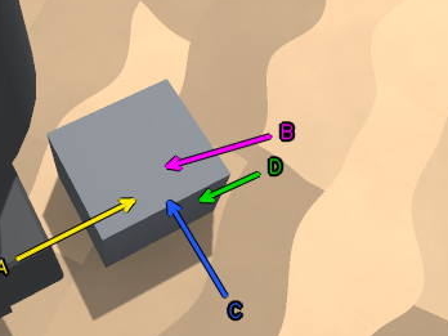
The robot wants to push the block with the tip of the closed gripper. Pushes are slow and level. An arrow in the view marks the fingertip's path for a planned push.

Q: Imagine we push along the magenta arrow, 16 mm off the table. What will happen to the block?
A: It slides along with almost no turn.

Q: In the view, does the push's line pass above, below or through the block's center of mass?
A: Through it

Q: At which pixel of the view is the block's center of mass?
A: (135, 174)

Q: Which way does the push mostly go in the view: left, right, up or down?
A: left

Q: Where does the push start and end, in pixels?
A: From (269, 136) to (168, 166)
